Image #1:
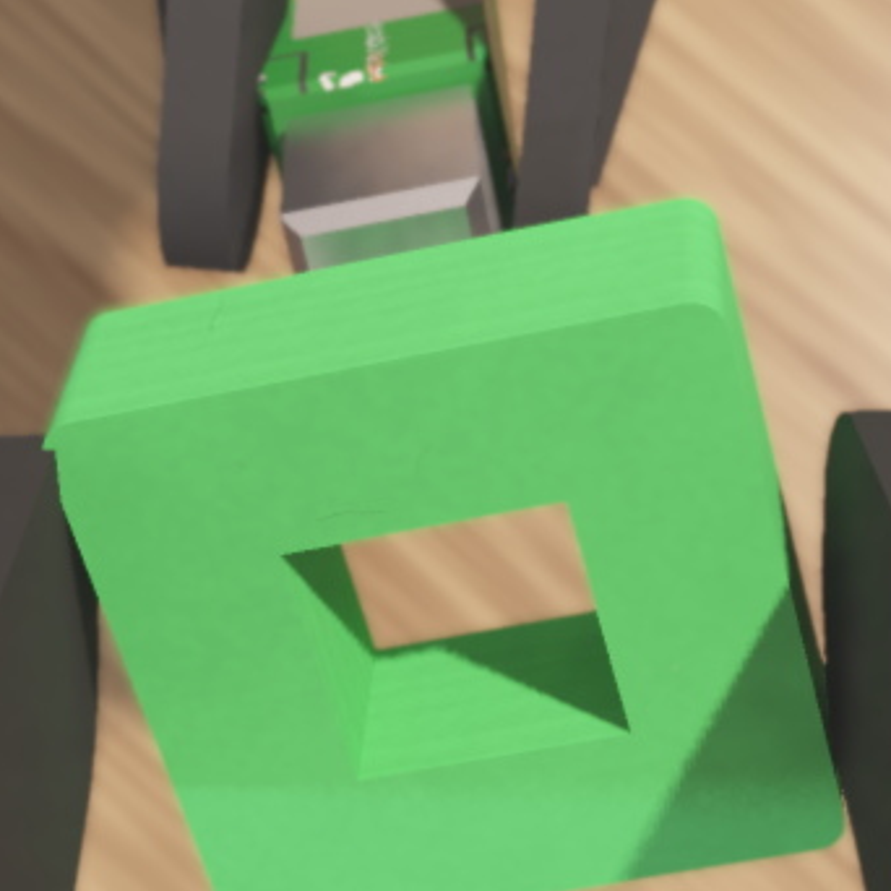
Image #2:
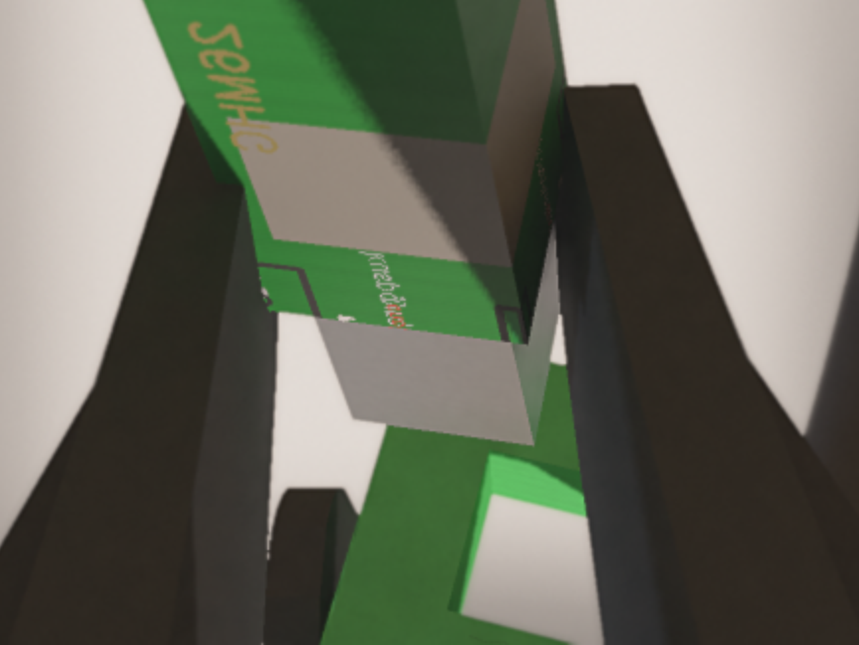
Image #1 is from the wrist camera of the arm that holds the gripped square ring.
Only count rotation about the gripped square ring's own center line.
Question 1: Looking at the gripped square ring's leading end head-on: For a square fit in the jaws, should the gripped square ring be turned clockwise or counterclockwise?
counterclockwise
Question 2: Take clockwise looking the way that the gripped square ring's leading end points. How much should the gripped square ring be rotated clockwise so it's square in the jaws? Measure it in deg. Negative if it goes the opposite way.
13.2
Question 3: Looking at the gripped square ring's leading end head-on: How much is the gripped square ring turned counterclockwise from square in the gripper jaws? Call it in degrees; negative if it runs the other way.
-13.2
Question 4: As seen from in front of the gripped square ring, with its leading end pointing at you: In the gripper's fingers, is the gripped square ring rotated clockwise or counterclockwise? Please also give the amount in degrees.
clockwise, 13.2°
